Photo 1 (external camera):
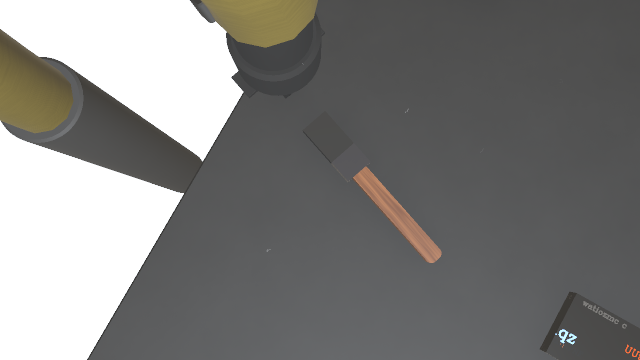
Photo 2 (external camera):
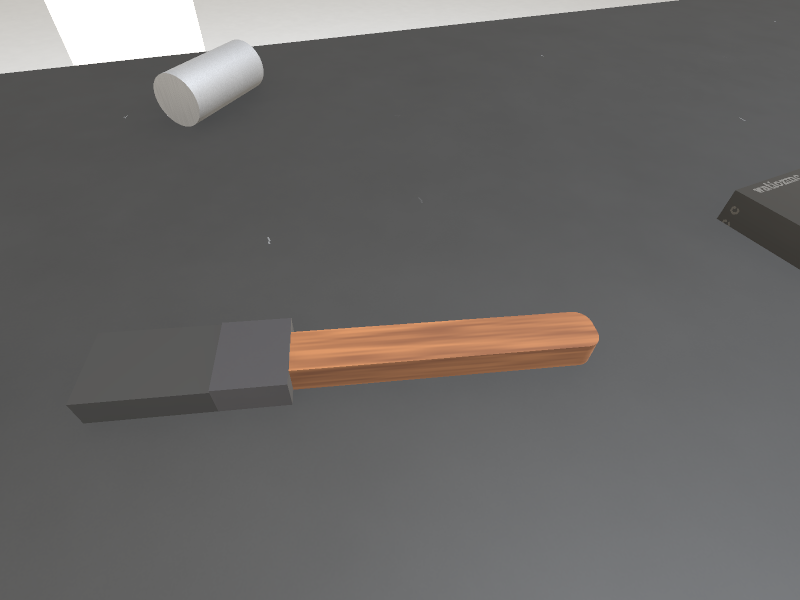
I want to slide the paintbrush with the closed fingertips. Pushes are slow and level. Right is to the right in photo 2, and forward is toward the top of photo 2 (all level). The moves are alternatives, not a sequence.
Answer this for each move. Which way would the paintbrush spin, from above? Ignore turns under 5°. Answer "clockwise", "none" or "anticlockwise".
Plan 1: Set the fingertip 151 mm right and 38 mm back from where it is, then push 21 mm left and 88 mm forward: anticlockwise
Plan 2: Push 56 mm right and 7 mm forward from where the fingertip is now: none
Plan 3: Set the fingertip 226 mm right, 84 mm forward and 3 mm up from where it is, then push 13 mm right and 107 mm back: clockwise
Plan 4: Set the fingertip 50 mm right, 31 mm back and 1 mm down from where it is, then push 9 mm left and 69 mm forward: clockwise
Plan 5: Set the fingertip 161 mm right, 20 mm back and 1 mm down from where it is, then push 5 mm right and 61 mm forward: anticlockwise
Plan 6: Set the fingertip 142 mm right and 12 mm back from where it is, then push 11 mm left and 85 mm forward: anticlockwise
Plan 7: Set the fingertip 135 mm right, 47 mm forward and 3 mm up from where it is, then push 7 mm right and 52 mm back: clockwise
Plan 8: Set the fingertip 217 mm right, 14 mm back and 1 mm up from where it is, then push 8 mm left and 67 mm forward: anticlockwise
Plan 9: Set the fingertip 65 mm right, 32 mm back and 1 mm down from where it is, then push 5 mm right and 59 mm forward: clockwise
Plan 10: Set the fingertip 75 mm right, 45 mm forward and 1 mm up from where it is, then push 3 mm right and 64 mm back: anticlockwise
